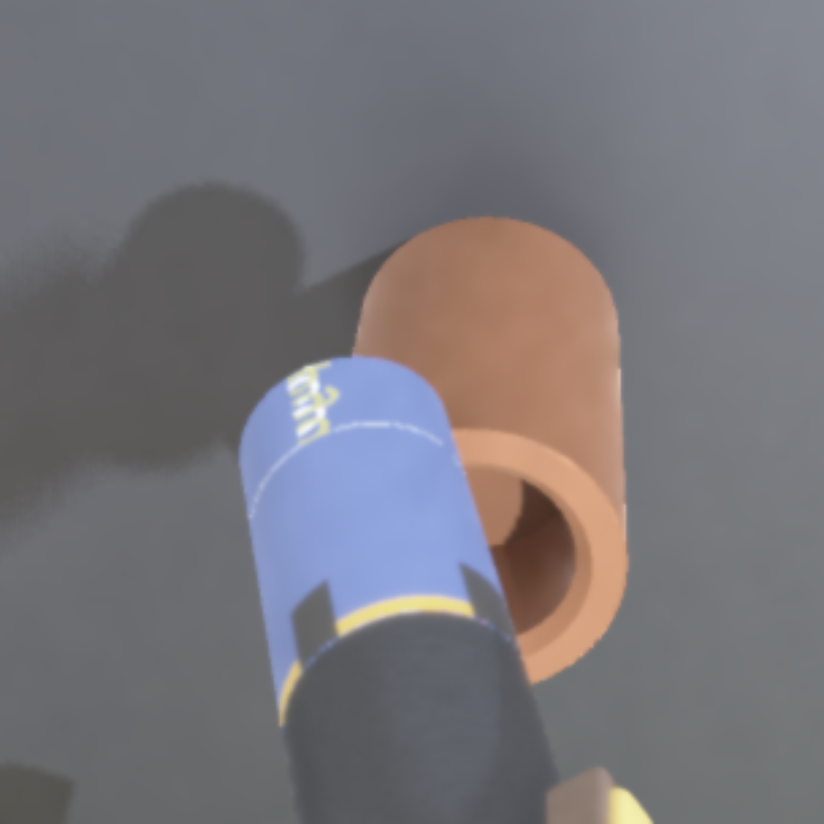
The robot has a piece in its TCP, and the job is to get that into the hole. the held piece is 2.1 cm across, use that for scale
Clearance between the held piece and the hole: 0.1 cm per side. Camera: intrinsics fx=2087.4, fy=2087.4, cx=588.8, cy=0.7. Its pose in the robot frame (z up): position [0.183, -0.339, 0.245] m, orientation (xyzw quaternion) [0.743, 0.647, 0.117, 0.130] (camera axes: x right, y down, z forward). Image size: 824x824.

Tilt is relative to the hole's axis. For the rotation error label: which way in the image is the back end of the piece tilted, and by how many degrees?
Right, 14°
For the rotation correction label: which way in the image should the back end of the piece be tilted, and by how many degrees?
Left, 14°
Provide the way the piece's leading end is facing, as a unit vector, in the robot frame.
[-0.10, -0.22, -0.97]
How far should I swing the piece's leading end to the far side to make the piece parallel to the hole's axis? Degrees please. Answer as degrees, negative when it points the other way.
2
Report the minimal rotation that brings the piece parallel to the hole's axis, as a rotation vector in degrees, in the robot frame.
[13, -6, 0]
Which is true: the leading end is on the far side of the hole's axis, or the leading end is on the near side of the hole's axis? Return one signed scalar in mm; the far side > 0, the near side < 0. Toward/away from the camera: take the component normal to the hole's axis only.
-21.1
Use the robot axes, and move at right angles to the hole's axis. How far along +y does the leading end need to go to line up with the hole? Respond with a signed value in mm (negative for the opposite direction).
8.4
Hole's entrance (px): (471, 566)
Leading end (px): (344, 443)
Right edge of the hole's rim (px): (575, 578)
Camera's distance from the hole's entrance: 23.7 cm
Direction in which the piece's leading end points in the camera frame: [-0.24, -0.40, 0.88]
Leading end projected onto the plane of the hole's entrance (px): (356, 383)
